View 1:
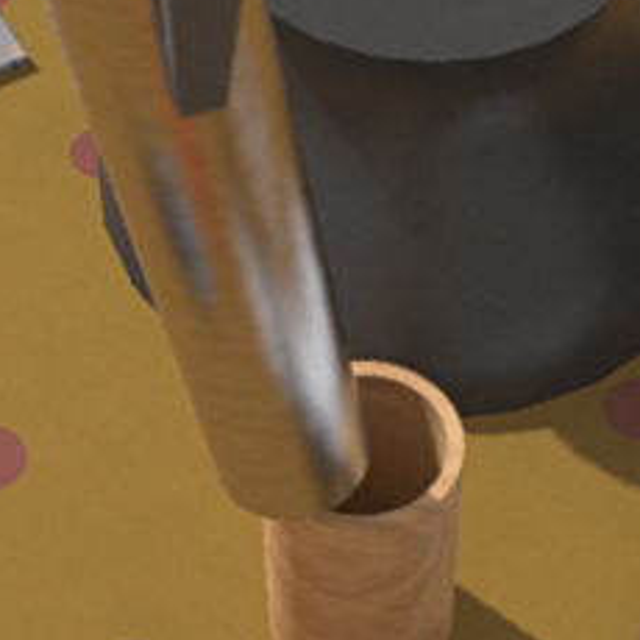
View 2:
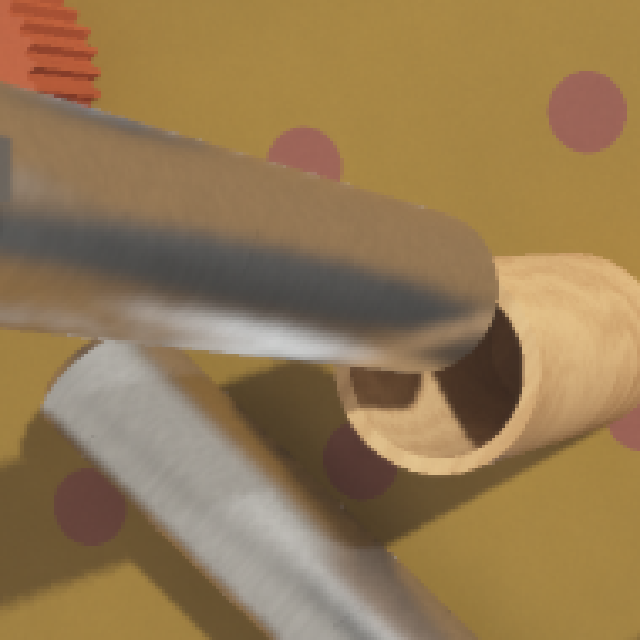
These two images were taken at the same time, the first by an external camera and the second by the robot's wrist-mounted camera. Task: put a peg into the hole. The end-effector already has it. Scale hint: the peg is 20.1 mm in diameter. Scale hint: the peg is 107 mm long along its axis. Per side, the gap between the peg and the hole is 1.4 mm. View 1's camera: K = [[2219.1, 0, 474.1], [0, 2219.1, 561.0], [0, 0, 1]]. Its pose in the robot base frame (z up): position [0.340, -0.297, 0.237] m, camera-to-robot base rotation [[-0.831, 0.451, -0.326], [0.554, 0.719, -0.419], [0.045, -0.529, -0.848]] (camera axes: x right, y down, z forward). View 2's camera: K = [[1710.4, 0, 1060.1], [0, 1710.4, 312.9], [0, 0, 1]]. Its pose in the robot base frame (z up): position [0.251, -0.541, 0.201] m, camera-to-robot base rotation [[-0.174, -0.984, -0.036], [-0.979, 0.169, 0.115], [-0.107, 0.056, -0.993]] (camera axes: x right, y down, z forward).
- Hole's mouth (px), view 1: (361, 443)
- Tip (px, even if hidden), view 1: (294, 460)
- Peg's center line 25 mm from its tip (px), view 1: (264, 357)
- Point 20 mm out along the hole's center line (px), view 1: (362, 350)
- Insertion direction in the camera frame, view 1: [-0.05, 0.53, 0.85]
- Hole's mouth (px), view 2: (436, 367)
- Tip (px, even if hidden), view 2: (429, 293)
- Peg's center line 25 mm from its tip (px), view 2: (314, 269)
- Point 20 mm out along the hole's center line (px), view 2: (354, 383)
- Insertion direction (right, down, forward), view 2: [0.11, -0.06, 0.99]
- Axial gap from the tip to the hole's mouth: 1.4 mm
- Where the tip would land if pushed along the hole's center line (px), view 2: (434, 292)
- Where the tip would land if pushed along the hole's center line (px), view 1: (294, 465)
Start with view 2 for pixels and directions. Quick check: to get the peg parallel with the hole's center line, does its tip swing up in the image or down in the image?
Up
